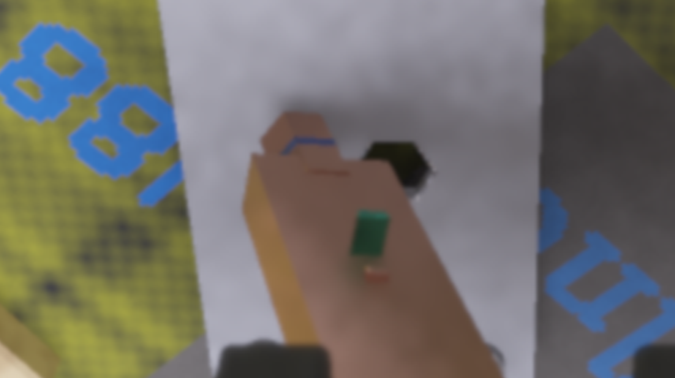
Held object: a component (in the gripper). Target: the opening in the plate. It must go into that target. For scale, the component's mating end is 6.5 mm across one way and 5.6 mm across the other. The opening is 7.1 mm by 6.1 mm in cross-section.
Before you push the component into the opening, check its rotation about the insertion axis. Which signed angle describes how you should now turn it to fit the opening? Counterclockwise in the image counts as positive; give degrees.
+14°
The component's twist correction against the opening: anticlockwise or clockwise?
The twist correction is anticlockwise.
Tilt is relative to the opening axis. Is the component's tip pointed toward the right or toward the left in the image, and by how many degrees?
Toward the left, 17°
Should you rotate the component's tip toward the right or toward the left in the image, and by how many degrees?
Toward the right, 17°
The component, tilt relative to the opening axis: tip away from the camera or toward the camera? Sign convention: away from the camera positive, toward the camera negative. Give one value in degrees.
+11
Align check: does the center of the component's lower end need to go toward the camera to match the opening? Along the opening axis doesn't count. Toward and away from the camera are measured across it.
no
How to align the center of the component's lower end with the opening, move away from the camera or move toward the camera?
away
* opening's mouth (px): [394, 171]
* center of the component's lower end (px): [296, 140]
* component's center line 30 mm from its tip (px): [379, 335]
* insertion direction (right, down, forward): [0.02, -0.56, 0.83]
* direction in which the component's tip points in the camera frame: [-0.30, -0.42, 0.86]
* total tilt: 20°
